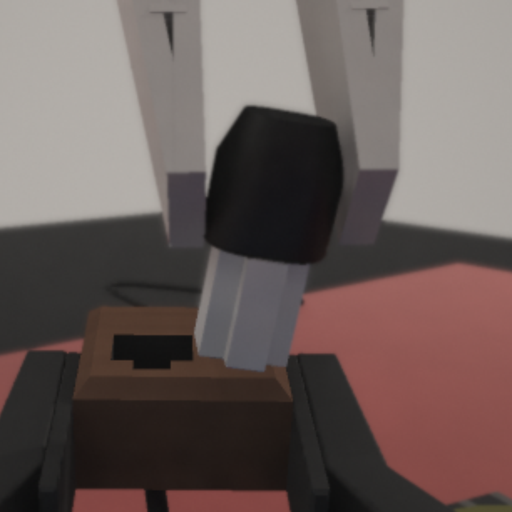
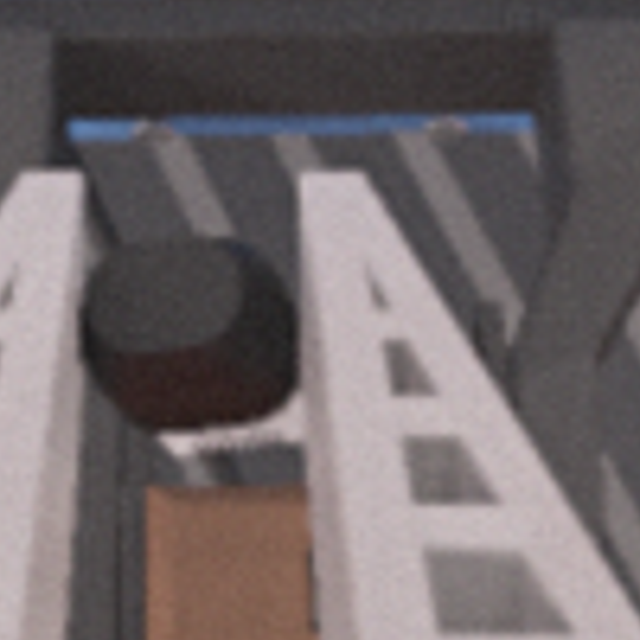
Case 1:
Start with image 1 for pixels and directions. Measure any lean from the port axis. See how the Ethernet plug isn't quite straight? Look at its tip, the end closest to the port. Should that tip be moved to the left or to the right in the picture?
Right
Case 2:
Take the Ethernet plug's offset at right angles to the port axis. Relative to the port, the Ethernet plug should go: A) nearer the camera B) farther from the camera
B
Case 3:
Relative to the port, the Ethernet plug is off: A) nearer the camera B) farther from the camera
A
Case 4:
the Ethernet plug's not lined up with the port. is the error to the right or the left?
to the right
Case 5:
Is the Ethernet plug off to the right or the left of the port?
It's off to the right.
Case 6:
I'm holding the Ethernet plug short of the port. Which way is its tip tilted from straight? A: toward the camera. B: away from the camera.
A
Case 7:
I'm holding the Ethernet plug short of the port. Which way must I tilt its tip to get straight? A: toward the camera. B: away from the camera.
B
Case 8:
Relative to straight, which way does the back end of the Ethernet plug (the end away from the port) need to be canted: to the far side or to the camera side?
Camera side
